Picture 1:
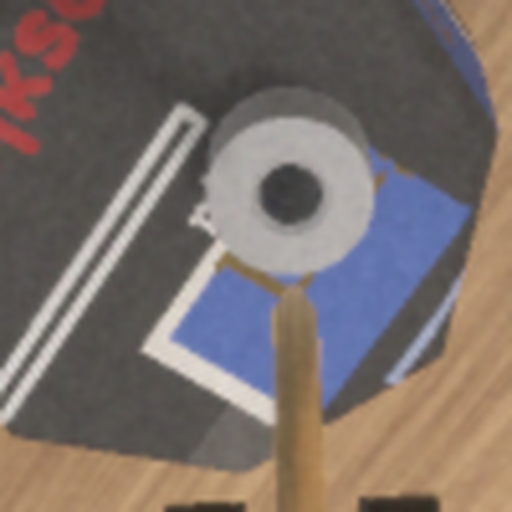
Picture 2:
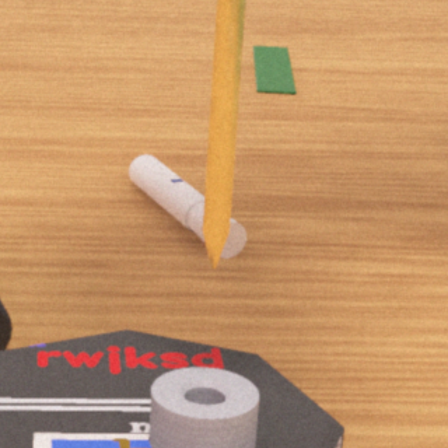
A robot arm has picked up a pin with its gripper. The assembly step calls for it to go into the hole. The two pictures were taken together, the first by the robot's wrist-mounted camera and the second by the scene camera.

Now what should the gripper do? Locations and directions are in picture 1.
It's lined up and straight, so guide it straight in.
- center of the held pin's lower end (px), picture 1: (293, 286)
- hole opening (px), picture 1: (290, 198)
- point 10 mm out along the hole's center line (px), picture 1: (291, 236)
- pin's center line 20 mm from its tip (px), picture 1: (297, 382)
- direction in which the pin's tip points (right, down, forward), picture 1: [-0.03, -0.53, 0.85]
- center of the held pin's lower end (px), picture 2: (213, 268)
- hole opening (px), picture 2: (205, 392)
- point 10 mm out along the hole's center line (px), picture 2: (208, 337)
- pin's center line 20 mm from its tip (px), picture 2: (221, 147)
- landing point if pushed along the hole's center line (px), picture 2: (205, 392)
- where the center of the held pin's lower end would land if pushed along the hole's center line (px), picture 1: (290, 198)
